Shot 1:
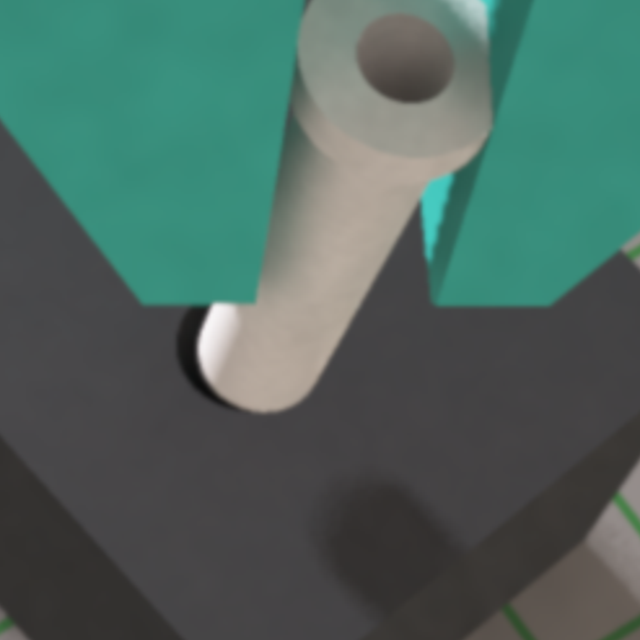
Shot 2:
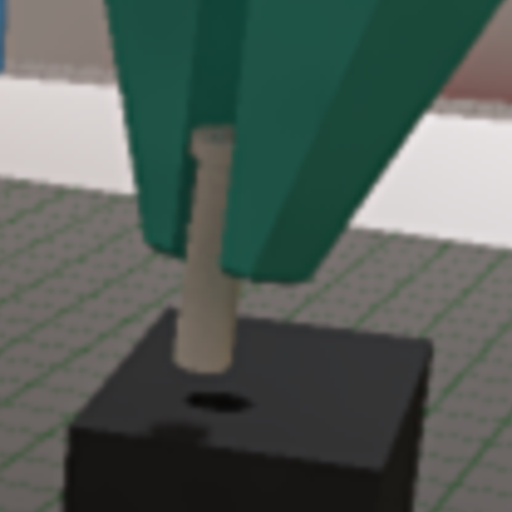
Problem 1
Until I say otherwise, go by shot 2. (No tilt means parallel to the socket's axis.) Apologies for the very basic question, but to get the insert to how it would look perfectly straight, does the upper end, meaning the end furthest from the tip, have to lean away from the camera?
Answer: Yes
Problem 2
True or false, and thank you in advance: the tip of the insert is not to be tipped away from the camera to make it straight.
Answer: True
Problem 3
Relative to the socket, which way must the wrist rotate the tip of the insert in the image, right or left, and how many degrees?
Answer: Right, 2 degrees
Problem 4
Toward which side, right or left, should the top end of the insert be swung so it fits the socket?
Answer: left
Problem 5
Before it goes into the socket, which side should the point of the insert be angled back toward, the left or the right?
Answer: It should be angled back toward the right.
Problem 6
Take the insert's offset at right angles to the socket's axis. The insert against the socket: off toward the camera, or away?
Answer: toward the camera
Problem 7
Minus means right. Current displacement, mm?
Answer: 2 mm
